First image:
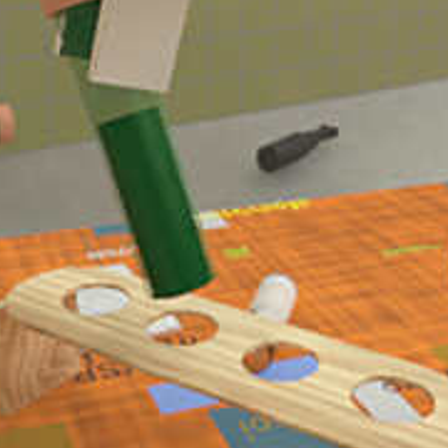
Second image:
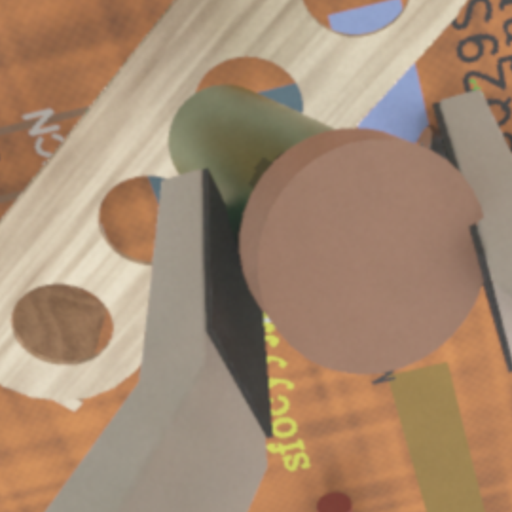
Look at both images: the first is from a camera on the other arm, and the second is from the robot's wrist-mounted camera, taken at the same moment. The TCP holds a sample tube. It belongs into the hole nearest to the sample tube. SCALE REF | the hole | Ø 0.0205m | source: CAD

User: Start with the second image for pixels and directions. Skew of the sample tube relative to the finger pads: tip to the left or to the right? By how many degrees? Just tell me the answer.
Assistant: Left, 18 deg
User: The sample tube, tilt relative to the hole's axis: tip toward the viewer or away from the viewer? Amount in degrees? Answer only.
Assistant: Away, 19 deg
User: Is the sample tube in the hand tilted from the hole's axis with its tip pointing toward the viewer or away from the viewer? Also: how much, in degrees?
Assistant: Away, 19 deg
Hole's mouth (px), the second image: (248, 107)
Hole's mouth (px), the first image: (181, 327)
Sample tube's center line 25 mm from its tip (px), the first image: (154, 199)
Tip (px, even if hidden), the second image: (225, 140)
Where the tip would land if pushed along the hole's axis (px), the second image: (228, 108)
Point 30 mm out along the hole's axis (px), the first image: (181, 227)
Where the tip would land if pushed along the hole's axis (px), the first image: (183, 333)
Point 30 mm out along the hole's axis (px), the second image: (243, 181)
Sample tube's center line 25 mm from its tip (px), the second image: (253, 162)
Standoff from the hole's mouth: 14.1 mm
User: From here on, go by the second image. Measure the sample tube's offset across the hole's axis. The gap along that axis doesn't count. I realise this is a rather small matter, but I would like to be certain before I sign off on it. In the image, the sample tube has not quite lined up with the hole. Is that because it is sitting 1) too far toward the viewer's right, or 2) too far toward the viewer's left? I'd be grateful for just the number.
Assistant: 2
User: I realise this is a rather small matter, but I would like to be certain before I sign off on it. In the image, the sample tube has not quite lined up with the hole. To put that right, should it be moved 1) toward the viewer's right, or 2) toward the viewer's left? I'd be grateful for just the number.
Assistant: 1
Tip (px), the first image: (183, 287)
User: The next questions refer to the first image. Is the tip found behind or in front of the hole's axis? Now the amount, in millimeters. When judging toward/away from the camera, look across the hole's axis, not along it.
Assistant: In front, 3.7 mm
